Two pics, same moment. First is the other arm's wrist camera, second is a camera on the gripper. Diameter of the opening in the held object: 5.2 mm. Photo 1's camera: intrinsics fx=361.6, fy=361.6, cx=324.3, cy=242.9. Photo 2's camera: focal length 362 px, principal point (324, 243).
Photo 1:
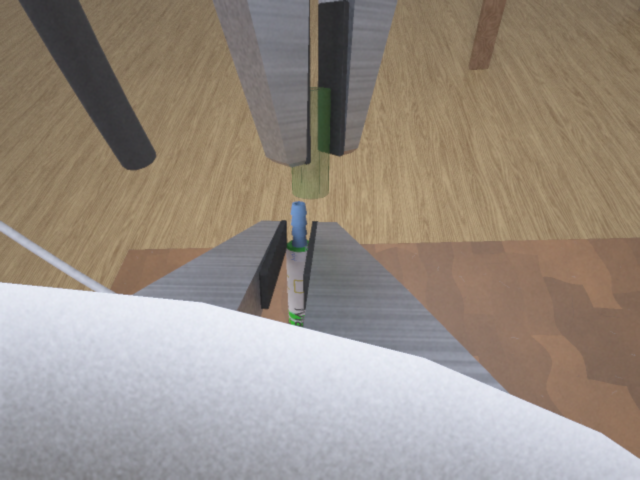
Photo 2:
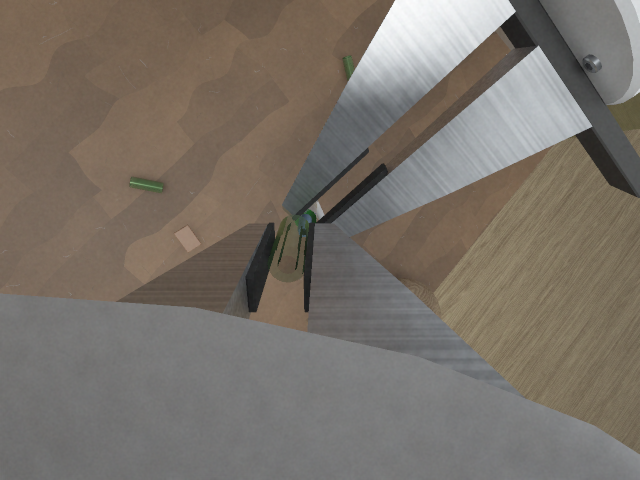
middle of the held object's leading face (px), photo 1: (310, 193)
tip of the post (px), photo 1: (298, 203)
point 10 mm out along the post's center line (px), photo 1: (297, 169)
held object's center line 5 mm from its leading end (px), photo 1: (310, 176)
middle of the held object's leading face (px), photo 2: (294, 229)
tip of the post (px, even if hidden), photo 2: (303, 232)
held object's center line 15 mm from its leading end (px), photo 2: (291, 246)
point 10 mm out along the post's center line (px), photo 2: (302, 242)
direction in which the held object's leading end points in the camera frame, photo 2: [-0.01, -0.37, 0.93]
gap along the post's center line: 3 mm
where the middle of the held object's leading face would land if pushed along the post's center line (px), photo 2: (295, 226)
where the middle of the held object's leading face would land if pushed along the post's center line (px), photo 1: (310, 203)
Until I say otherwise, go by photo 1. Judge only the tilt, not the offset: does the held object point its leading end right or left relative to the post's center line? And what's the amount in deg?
0°
